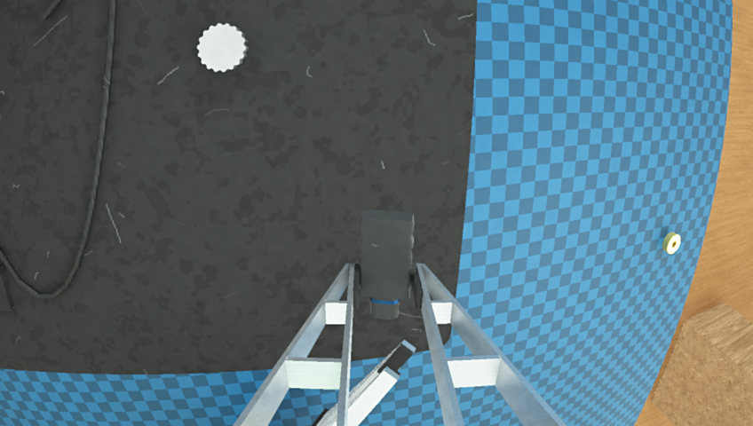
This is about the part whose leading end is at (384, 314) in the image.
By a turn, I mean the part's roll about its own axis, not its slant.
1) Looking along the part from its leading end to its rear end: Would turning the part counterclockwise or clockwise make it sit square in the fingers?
Clockwise
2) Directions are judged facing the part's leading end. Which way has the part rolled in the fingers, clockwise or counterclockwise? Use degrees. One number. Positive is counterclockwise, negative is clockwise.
8.8
